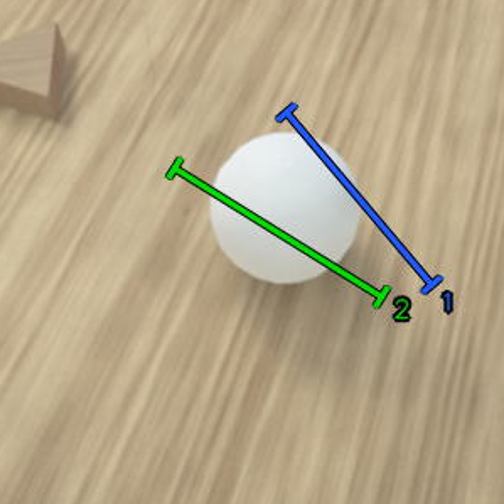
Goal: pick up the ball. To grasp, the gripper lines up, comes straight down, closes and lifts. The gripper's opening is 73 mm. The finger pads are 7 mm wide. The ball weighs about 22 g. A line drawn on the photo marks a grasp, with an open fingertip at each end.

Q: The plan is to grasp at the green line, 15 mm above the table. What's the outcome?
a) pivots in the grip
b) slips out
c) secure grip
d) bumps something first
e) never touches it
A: c
